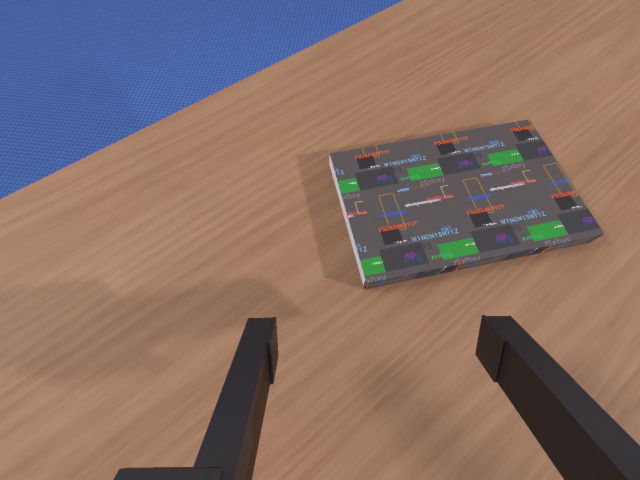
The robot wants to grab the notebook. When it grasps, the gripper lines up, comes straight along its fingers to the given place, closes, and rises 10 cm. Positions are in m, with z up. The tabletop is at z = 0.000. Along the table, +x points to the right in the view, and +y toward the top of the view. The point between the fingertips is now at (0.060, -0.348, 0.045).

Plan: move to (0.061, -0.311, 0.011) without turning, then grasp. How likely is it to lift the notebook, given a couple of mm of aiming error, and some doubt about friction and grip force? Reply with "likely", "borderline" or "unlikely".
unlikely

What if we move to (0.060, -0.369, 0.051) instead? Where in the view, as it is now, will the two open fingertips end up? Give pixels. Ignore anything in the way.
(271, 401) and (500, 399)

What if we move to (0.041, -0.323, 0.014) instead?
(249, 293) and (401, 292)

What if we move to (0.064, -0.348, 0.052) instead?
(288, 332) and (501, 331)

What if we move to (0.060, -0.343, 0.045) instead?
(278, 322) and (475, 321)
